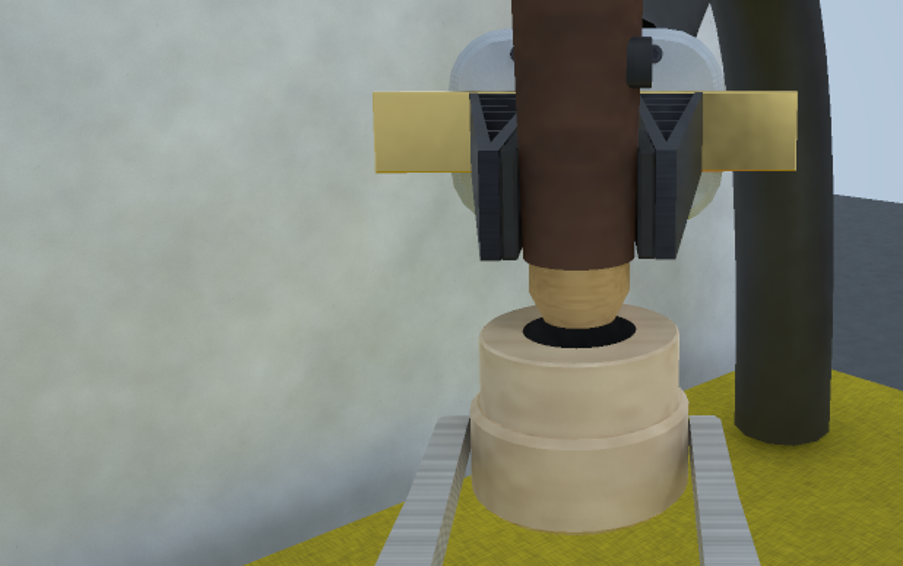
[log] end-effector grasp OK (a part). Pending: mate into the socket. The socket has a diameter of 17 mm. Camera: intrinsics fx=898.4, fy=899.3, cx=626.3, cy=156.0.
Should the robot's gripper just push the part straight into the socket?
Yes. It's lined up and straight, so push it straight in.
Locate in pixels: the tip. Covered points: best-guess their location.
(579, 317)
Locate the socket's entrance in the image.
(579, 329)
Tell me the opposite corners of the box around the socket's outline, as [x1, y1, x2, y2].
[522, 312, 635, 348]
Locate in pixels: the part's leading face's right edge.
(615, 316)
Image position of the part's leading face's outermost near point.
(579, 328)
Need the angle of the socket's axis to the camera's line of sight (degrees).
72°
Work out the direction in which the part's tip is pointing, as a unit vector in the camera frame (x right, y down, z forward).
[0.00, 0.99, 0.13]
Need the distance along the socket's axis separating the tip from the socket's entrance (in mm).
1.8 mm
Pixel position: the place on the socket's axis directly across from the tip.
(579, 317)
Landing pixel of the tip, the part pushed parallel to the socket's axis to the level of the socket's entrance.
(579, 329)
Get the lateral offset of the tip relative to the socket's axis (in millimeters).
0.0 mm
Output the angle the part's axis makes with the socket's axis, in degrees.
0°
